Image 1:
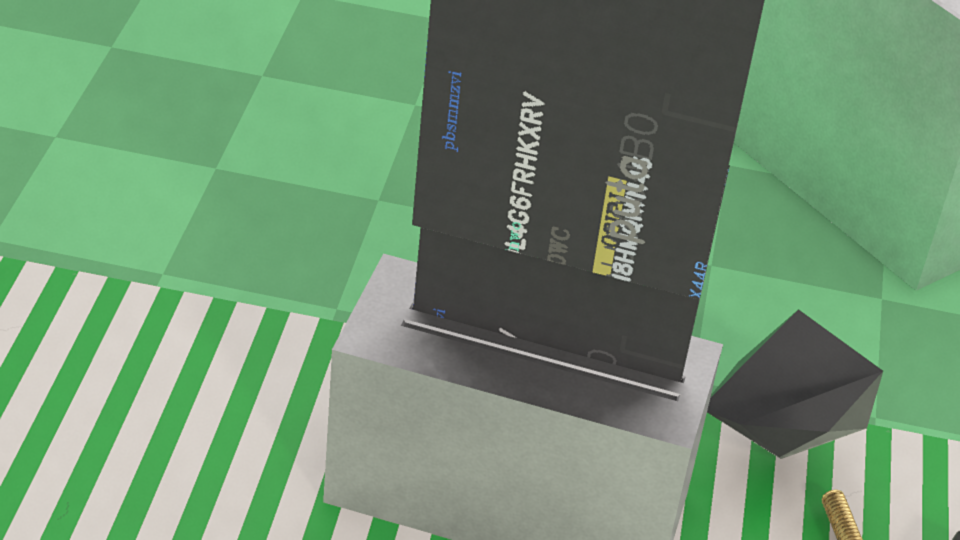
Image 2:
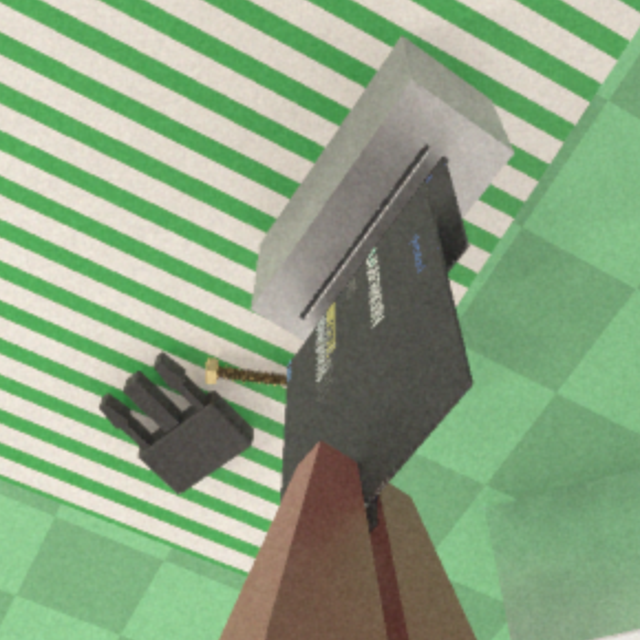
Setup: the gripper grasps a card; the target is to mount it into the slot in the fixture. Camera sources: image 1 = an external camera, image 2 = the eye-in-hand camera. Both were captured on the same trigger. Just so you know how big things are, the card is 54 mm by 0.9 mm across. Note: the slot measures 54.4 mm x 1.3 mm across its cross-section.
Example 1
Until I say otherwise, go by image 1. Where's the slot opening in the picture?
(539, 359)
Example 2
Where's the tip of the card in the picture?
(554, 261)
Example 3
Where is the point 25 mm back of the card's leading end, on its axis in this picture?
(570, 151)
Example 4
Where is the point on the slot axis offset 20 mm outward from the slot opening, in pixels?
(551, 281)
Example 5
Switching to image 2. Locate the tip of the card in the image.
(353, 278)
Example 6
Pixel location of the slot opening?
(361, 236)
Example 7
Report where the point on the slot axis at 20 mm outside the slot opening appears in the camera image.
(363, 270)
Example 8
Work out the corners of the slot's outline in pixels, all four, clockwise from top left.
(423, 148), (427, 151), (306, 316), (301, 314)
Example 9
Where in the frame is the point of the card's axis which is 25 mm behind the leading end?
(356, 329)
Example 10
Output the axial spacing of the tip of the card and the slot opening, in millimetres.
27.3
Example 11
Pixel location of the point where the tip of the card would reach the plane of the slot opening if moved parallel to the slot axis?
(351, 231)
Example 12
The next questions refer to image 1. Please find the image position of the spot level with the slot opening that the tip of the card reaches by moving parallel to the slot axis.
(537, 369)
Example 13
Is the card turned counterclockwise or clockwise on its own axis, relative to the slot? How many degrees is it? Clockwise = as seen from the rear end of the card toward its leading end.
0°
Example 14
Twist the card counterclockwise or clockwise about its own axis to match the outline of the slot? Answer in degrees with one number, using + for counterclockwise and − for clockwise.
0
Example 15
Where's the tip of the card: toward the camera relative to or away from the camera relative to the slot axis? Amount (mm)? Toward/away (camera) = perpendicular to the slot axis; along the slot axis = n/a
2.8 mm toward
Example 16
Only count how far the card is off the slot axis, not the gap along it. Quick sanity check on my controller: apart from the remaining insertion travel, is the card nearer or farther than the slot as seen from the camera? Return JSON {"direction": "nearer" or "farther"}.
{"direction": "nearer"}
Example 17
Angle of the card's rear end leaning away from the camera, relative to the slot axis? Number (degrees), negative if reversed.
0
